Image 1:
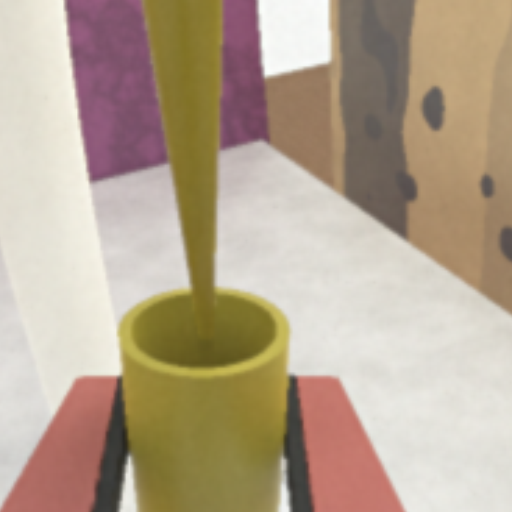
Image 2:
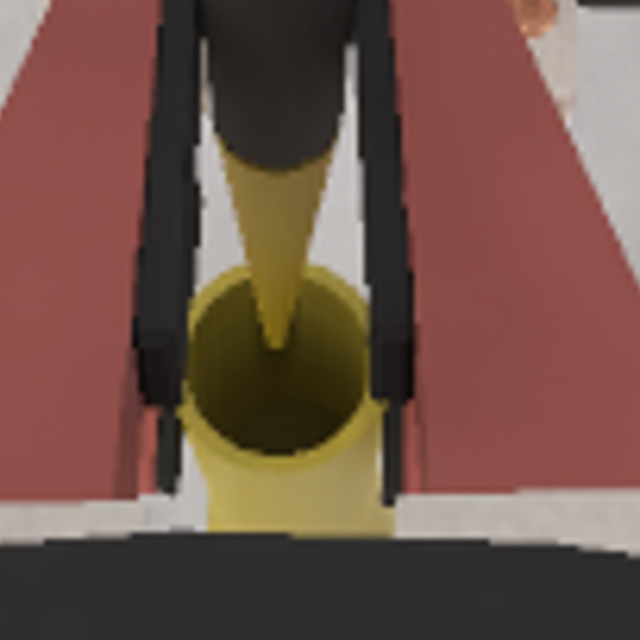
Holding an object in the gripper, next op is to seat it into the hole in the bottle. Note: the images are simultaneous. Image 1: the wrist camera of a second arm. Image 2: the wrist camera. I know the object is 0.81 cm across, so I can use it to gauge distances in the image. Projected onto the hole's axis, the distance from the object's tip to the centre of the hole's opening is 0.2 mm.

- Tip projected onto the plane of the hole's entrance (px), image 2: (275, 340)
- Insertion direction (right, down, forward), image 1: [0.00, 0.78, 0.63]
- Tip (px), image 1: (206, 335)
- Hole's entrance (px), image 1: (204, 327)
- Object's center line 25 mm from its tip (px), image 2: (276, 226)
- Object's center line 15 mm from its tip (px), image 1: (196, 197)
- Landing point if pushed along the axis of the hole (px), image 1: (206, 337)
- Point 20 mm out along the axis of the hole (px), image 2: (267, 288)

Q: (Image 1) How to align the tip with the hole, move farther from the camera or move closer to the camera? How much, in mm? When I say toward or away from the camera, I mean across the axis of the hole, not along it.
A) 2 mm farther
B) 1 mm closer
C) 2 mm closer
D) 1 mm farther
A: A

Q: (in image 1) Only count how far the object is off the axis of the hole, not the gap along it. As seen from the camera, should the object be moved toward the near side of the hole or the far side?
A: far
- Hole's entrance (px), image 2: (277, 362)
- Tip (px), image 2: (275, 339)
